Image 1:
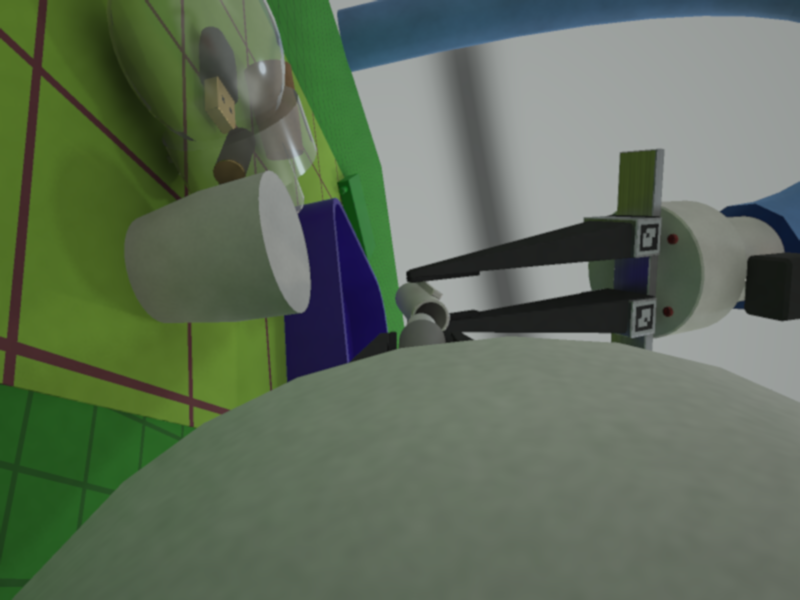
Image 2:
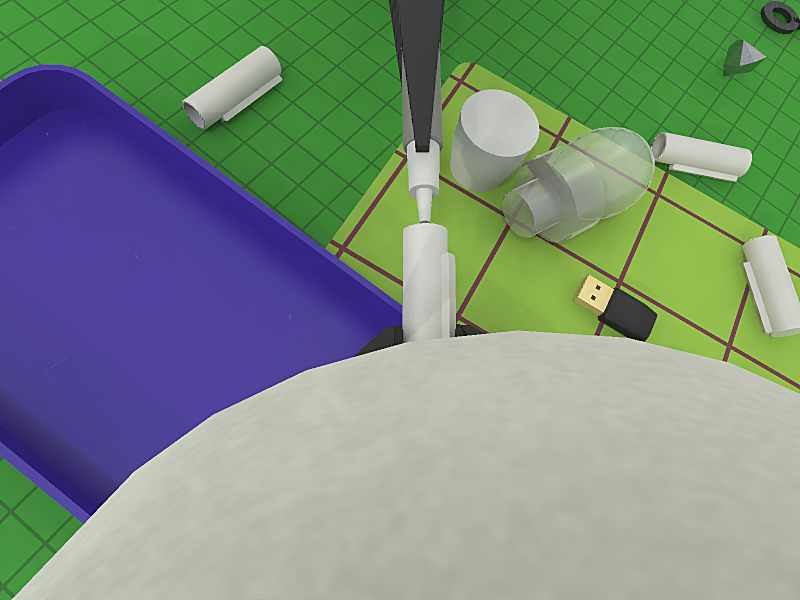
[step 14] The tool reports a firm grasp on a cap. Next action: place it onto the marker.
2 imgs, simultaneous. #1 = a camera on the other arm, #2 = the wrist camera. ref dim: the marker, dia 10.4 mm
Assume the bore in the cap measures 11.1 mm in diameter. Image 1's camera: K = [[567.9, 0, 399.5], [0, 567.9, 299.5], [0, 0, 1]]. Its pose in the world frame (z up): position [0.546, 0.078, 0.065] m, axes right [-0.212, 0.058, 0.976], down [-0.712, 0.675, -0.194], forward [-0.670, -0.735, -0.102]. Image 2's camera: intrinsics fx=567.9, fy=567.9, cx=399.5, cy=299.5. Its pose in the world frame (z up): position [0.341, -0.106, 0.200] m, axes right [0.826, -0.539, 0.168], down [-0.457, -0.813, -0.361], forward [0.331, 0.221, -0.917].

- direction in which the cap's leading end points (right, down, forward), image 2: [0.00, -0.99, 0.17]
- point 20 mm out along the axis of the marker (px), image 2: [426, 284]

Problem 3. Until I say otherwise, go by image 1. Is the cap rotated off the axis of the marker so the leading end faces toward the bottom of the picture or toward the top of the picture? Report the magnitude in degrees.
up, 1°
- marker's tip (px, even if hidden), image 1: [420, 320]
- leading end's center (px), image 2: [425, 229]
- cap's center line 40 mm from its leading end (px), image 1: [411, 298]
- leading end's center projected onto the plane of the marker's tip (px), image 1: [430, 320]

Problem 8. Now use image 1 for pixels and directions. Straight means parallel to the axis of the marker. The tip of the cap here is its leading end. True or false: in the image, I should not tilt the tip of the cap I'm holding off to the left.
False

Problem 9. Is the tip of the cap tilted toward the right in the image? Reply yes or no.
yes
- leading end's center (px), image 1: [430, 318]
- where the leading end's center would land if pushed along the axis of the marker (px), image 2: [424, 217]
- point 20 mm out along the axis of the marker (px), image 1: [419, 308]
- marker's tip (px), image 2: [424, 222]
